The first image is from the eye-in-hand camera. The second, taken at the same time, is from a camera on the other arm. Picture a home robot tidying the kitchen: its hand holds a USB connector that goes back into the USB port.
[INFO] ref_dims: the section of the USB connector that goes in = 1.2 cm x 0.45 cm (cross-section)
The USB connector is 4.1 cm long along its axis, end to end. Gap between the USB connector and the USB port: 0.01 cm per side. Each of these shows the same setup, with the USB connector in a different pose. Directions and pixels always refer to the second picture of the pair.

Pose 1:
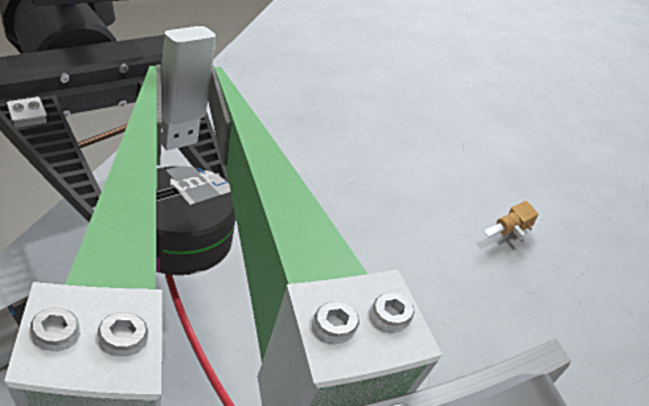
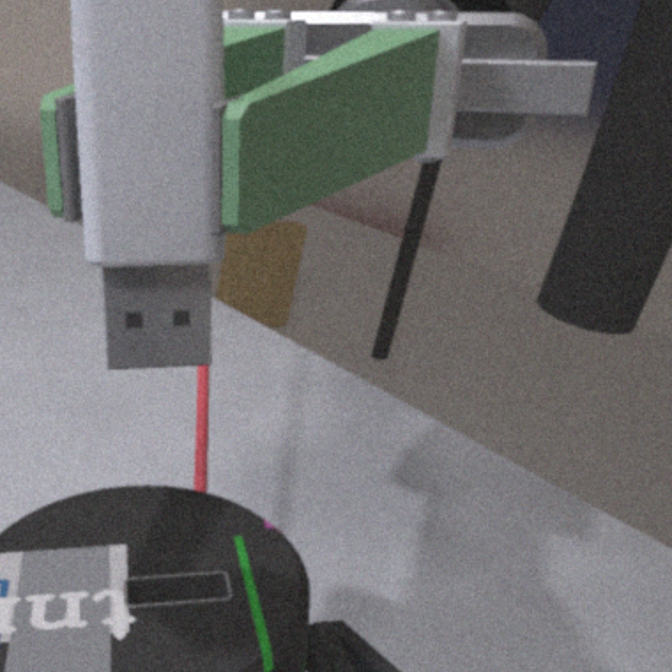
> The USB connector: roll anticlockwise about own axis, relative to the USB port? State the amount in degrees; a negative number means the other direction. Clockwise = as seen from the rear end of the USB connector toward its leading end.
1

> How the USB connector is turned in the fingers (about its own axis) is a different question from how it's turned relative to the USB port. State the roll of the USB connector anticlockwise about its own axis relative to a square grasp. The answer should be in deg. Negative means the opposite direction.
26

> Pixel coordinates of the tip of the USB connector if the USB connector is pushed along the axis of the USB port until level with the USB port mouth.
(164, 551)

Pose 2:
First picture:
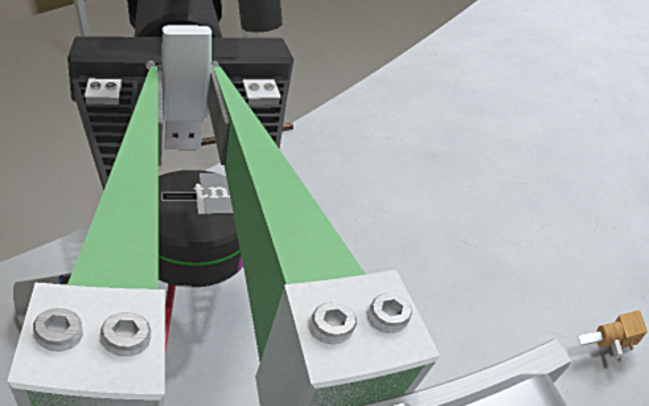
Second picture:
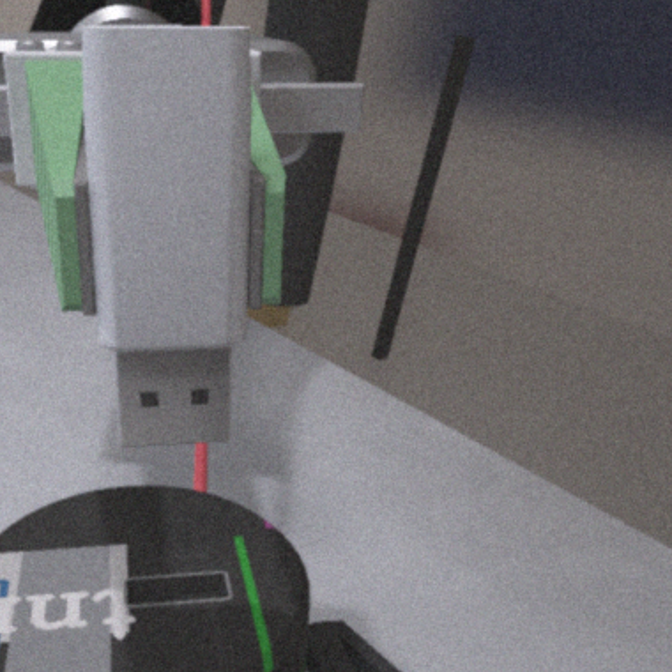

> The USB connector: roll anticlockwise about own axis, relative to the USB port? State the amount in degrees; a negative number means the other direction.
0

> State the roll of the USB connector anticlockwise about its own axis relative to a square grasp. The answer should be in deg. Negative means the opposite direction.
0

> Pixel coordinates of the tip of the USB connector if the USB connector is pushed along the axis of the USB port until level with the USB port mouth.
(177, 588)
